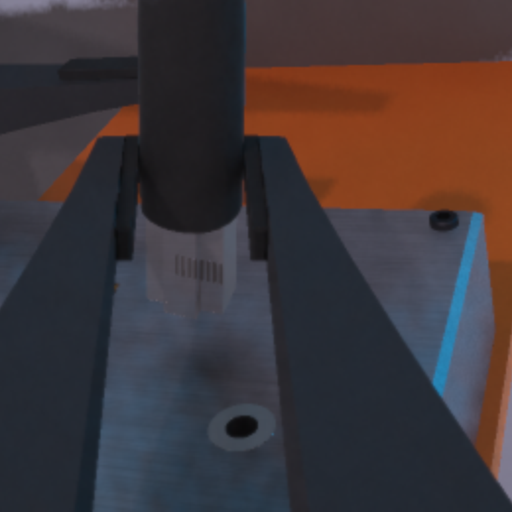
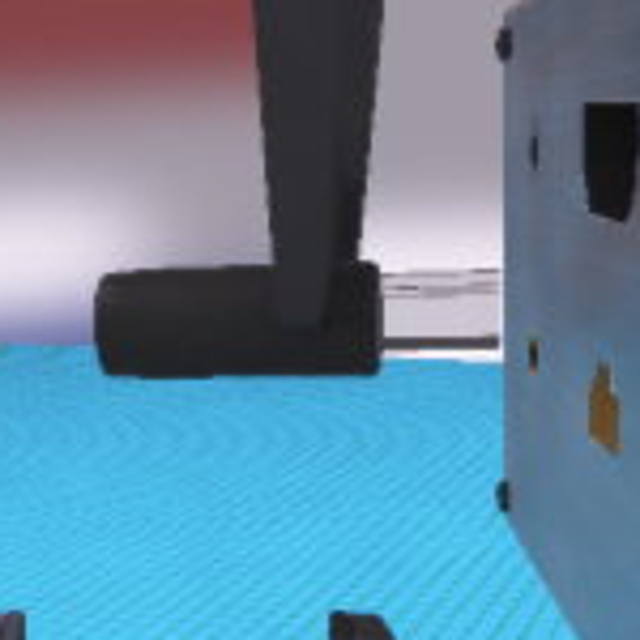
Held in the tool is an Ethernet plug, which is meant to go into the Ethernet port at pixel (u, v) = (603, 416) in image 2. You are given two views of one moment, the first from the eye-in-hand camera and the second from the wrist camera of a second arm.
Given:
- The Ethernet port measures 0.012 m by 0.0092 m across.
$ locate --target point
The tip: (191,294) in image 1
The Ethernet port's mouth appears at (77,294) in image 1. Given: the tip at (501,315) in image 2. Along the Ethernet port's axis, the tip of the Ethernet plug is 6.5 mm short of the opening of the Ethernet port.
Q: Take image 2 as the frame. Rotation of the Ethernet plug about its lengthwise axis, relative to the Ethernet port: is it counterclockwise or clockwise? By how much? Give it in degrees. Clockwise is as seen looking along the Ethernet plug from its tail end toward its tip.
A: 2° counterclockwise

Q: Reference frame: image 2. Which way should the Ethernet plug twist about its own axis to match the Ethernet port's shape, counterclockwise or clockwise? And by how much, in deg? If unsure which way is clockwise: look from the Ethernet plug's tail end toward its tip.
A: 2° clockwise

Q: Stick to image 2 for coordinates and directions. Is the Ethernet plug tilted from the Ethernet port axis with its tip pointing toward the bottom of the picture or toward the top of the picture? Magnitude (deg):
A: 2° down

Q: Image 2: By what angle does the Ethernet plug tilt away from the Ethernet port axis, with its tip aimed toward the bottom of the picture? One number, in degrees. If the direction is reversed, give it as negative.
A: 2

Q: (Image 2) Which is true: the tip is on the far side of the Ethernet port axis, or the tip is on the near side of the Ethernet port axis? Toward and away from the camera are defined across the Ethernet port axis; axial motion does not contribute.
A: Far side

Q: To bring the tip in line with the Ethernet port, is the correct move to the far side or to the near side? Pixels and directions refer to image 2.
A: Near side

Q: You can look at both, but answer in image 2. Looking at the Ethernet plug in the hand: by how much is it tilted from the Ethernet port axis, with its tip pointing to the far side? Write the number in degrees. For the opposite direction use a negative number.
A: -10

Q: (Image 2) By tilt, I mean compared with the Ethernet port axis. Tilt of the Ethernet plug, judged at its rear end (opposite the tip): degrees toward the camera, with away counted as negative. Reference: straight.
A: -10°
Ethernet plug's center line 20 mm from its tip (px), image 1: (191,176)
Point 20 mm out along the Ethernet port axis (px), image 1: (52,186)
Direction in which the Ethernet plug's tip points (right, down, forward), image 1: [0.00, 0.93, 0.36]
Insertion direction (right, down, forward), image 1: [0.17, 0.94, 0.30]
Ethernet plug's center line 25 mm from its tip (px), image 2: (299,320)
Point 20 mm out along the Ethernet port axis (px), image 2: (413,424)
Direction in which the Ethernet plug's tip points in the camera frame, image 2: [0.97, 0.00, -0.25]
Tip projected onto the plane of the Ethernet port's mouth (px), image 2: (555,313)
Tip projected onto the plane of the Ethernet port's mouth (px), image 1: (199,332)
